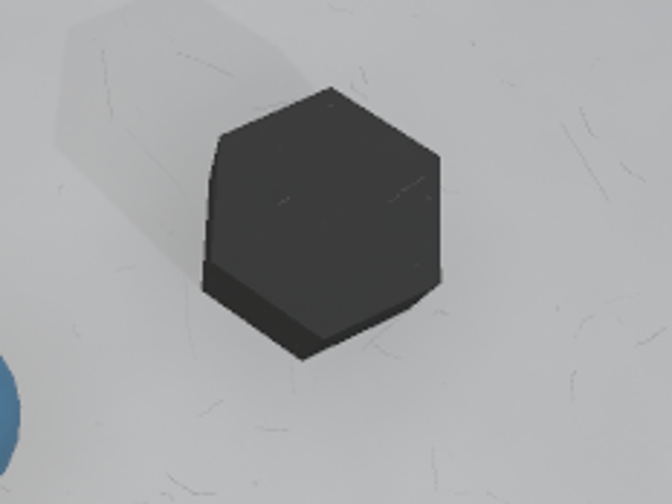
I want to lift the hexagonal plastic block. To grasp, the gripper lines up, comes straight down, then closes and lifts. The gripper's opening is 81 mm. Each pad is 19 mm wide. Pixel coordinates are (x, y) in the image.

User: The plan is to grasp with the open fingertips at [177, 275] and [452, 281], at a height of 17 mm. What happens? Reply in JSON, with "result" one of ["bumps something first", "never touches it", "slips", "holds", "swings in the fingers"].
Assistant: {"result": "holds"}
